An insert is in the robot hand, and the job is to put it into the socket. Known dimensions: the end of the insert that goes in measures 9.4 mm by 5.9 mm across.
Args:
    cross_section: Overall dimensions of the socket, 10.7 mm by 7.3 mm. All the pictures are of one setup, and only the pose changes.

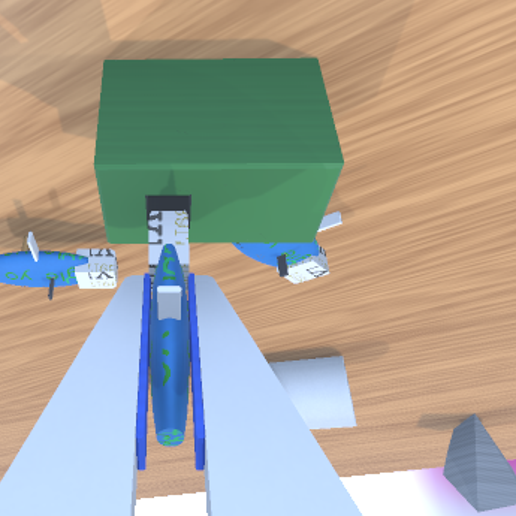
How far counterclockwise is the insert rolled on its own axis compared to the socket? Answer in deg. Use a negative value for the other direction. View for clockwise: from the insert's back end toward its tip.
0

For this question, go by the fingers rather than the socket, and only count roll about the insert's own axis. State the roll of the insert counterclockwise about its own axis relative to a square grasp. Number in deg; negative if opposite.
0

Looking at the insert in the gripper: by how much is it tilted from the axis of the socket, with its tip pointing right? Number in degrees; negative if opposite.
0

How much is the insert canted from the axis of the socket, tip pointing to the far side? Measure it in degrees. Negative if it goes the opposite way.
0

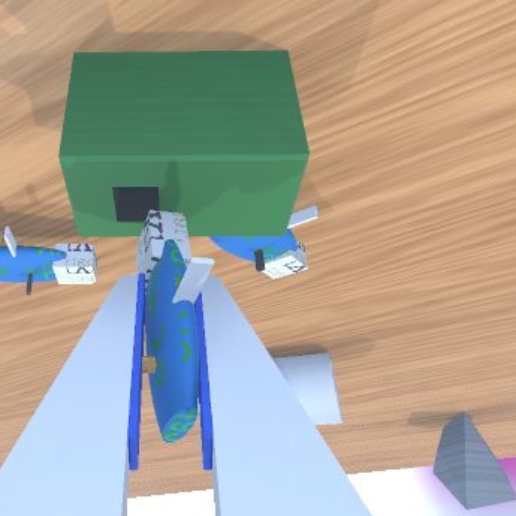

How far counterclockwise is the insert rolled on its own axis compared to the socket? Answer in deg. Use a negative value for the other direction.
-15

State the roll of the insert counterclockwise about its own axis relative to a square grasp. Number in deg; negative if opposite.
-15

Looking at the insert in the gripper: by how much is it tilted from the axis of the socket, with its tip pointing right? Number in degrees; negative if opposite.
-5

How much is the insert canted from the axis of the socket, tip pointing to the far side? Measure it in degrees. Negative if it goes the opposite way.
+10

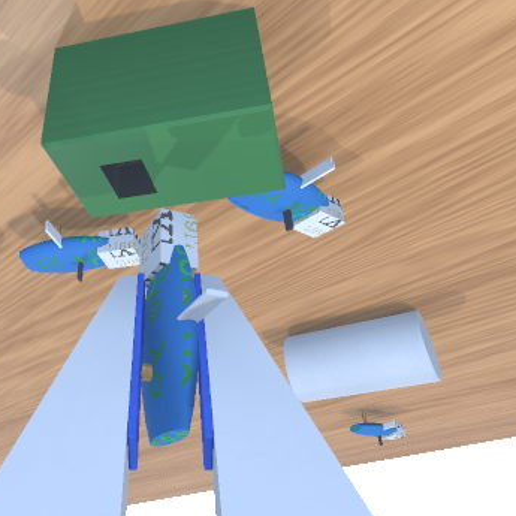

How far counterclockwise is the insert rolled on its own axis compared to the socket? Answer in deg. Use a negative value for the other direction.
-35

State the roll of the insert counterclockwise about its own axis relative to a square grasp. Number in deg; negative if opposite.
-22

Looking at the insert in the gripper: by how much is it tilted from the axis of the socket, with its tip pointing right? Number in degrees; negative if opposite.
+1

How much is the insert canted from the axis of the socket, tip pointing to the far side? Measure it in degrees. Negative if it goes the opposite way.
+1

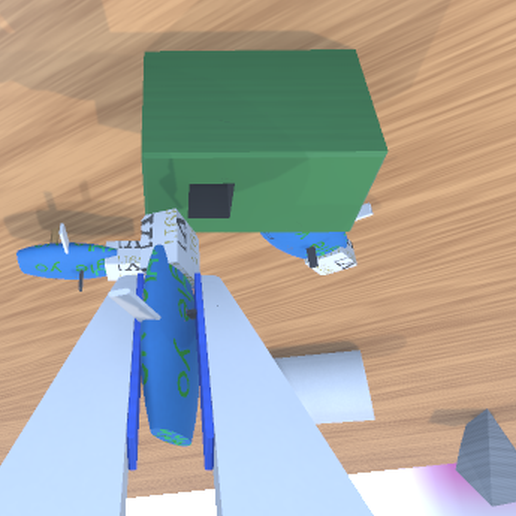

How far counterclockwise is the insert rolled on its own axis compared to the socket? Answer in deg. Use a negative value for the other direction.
+23

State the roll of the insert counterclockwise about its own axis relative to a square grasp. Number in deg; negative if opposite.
+23

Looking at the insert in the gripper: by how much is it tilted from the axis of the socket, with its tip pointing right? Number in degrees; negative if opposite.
0

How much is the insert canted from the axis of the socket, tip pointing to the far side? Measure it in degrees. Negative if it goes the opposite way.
0

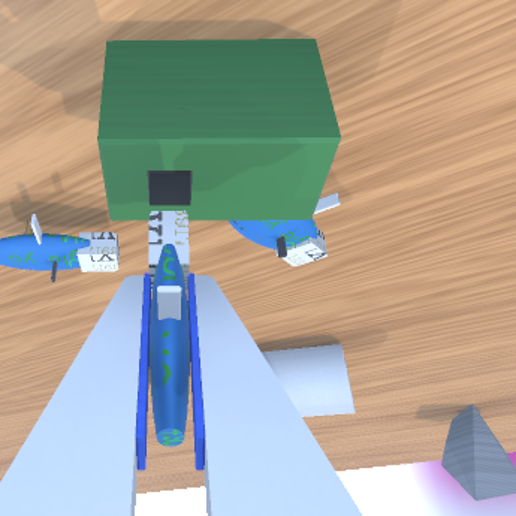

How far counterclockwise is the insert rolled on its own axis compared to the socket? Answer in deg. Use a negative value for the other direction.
0

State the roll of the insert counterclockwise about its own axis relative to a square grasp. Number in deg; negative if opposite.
0

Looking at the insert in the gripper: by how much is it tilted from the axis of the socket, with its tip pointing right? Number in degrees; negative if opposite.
0

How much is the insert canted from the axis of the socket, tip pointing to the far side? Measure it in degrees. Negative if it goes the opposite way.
0

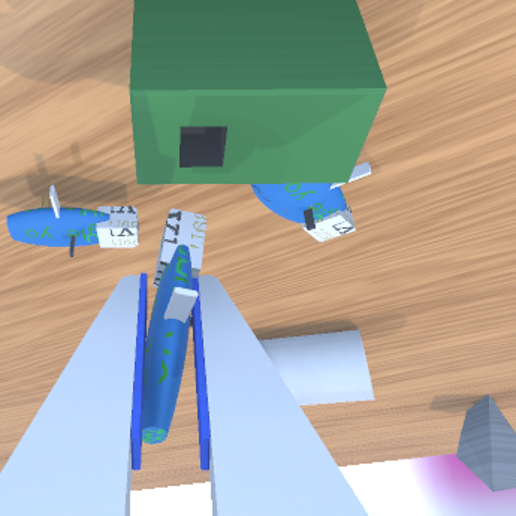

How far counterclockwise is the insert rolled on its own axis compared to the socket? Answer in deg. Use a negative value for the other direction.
-9

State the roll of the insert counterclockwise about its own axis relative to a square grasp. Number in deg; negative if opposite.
-9

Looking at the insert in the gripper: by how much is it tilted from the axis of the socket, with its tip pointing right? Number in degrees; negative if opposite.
+9

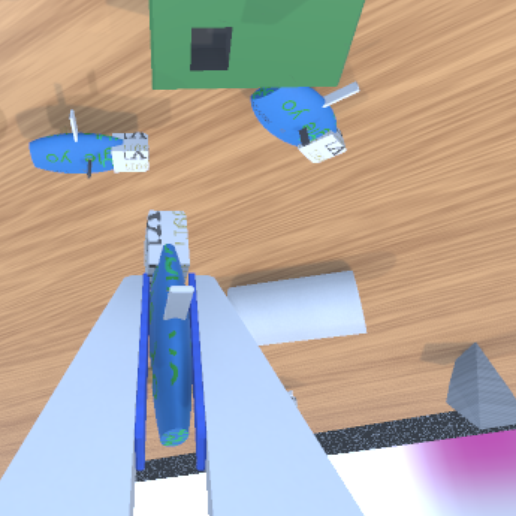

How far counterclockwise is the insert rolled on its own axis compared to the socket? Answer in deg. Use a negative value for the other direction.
-5

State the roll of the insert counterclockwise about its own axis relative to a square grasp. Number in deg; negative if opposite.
-5

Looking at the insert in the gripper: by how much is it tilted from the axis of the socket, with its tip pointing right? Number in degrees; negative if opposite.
-2

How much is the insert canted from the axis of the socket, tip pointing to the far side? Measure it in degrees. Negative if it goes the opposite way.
0
